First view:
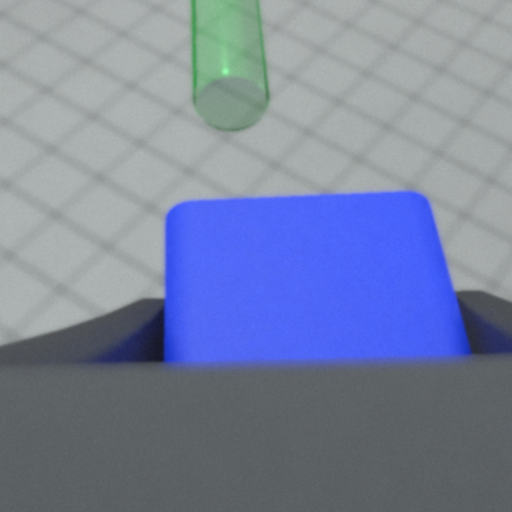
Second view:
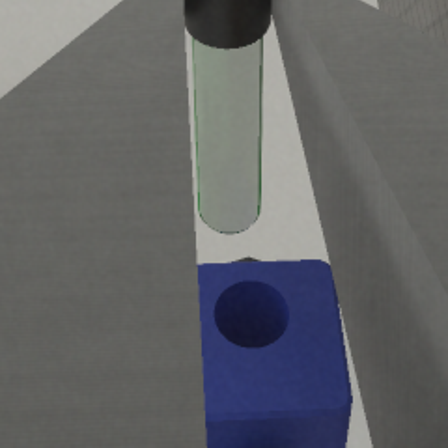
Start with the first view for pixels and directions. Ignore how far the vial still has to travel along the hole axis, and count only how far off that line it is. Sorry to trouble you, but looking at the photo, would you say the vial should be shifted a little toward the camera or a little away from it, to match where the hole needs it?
away
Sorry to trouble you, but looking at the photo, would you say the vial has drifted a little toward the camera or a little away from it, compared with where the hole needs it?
toward
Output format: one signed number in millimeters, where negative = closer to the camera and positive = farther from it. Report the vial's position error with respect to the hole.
-4
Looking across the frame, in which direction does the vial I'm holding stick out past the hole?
To the left.
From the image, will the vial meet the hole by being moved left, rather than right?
No
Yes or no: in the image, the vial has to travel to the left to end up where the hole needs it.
No
